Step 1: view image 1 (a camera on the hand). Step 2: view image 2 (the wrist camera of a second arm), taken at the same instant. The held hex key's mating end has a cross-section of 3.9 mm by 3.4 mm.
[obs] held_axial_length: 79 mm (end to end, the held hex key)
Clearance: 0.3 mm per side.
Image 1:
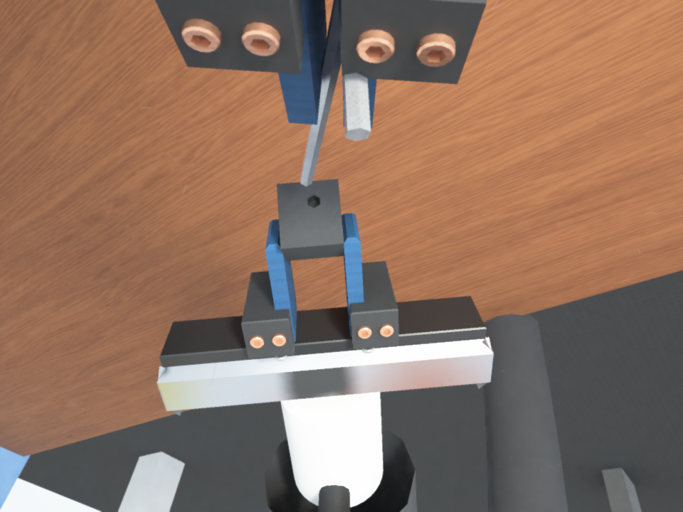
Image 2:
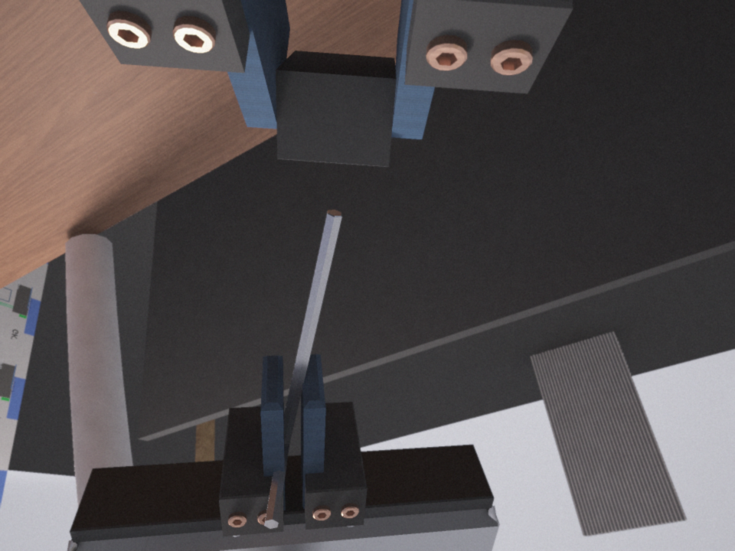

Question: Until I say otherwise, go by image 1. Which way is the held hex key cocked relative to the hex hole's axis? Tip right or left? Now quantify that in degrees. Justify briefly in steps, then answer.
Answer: Tip at [306, 180]
50 mm back along its center line: [327, 83]
If it were straight, that would be at [287, 84]
The difference has a component of 39.2 px right
At about 4.77 px/mm, that's 39.2 / 4.77 = 8.2 mm
Its tail end leans asin(8.2 / 50) = 9° that way, so its tip points left
=> 9° left
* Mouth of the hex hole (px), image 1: [313, 201]
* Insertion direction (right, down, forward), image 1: [0.01, 0.26, 0.97]
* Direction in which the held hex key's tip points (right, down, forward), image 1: [-0.16, 0.27, 0.95]
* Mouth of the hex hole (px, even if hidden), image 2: [331, 138]
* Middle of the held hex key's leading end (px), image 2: [334, 212]
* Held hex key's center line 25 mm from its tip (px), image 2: [315, 301]
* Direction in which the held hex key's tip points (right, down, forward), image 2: [0.23, -0.84, -0.50]
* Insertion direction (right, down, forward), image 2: [0.06, -0.86, -0.51]
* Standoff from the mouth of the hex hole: 17.1 mm
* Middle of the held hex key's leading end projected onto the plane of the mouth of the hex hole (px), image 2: [337, 139]
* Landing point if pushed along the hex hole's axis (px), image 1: [309, 201]
